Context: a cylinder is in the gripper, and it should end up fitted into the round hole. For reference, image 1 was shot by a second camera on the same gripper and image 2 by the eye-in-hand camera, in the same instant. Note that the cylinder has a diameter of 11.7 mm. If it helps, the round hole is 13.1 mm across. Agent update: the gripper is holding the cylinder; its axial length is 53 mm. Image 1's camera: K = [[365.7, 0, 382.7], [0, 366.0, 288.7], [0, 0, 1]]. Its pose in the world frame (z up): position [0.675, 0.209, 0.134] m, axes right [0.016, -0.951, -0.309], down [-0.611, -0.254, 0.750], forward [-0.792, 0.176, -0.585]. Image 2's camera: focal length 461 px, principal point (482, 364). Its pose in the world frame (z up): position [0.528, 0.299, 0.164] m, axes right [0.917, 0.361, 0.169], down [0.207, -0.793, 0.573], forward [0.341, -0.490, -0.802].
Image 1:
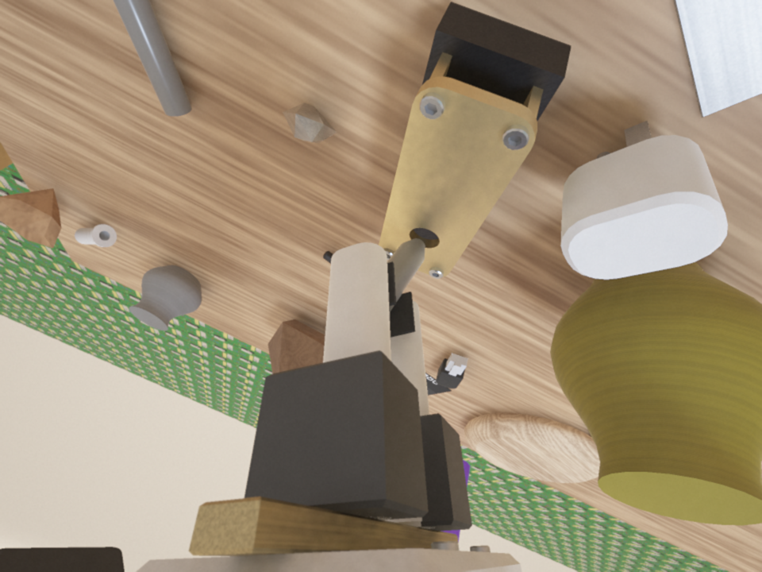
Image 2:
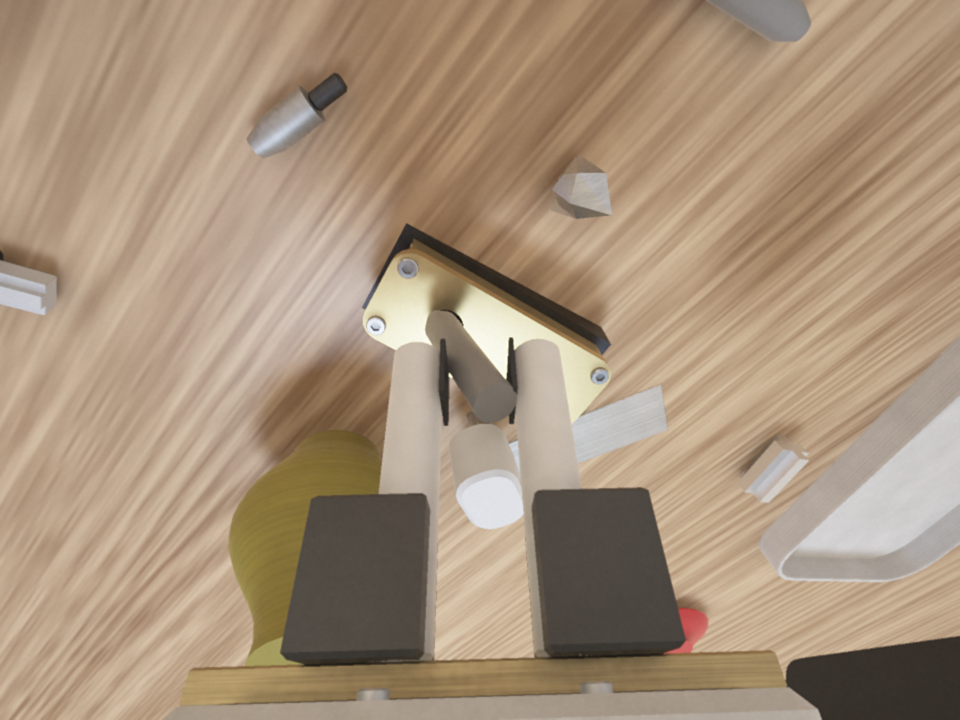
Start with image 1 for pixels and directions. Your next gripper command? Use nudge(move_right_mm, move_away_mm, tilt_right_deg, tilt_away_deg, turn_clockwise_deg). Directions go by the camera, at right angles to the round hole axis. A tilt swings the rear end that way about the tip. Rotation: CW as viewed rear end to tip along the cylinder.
nudge(1.5, -4.4, 10, 18, 0)
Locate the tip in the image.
(417, 245)
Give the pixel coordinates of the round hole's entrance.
(424, 238)
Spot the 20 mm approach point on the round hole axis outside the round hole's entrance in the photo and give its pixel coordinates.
(409, 277)
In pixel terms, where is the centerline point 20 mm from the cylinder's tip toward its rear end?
(398, 271)
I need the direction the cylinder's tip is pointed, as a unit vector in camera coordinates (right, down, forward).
[0.44, -0.60, 0.67]
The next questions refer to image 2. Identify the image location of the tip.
(435, 319)
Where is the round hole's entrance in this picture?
(445, 326)
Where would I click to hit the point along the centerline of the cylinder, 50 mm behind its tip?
(490, 396)
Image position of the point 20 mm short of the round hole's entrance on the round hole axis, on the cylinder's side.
(442, 354)
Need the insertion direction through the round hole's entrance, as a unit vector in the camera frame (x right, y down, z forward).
[-0.02, -0.50, 0.86]
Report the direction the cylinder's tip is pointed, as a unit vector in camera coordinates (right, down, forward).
[-0.36, -0.48, 0.80]
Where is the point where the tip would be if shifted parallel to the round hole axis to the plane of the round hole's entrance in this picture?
(436, 317)
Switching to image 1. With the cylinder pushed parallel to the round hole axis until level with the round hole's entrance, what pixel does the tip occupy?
(418, 242)
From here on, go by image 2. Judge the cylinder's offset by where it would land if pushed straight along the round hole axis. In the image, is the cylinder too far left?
Yes
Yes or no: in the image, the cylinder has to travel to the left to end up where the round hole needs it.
No
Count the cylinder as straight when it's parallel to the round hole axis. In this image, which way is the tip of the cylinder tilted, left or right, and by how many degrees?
Left, 20 degrees
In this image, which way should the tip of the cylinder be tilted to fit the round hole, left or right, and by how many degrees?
Right, 20 degrees
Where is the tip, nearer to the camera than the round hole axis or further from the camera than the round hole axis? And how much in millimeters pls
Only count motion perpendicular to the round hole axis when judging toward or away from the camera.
Nearer, 3.0 mm
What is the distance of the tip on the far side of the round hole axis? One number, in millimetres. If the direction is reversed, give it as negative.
-3.0
